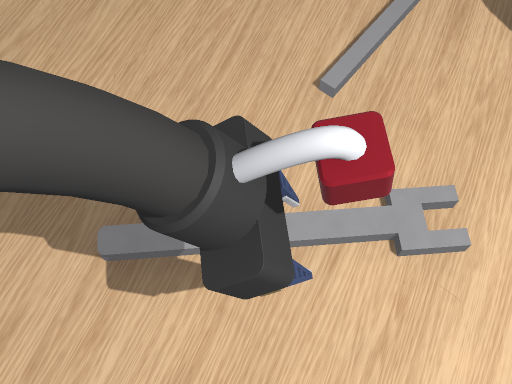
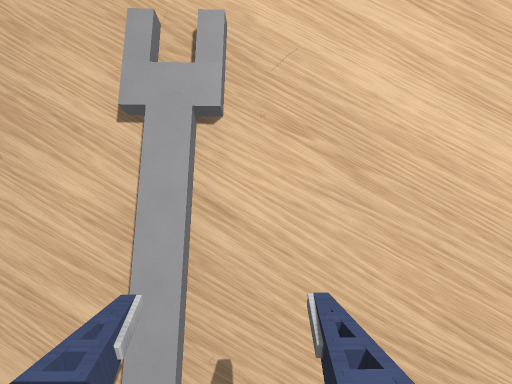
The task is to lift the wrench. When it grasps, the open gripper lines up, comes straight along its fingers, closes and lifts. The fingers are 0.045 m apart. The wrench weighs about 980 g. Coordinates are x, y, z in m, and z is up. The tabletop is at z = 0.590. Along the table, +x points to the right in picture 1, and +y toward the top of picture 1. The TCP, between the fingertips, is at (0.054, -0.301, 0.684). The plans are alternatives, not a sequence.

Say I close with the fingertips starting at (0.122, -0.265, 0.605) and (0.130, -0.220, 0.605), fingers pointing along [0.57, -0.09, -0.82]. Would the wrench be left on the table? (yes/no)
yes

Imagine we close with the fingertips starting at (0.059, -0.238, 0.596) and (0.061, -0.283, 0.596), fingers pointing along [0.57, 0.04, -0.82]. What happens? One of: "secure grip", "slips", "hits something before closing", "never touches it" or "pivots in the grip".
secure grip

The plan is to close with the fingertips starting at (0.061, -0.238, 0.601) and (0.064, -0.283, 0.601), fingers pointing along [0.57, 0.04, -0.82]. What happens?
It's held firmly, and lifts cleanly.

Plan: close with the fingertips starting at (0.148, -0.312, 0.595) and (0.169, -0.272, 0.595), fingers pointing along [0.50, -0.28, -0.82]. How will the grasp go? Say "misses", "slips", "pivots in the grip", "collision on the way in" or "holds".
collision on the way in

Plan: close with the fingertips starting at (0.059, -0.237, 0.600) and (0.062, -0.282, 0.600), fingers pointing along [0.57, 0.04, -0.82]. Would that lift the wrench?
Yes

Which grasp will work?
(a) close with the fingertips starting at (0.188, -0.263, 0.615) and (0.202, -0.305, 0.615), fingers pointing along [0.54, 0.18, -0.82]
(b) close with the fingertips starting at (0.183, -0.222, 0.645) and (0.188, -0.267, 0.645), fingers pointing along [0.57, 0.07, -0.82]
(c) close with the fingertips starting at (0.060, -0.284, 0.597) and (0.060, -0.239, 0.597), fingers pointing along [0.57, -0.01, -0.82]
(c)
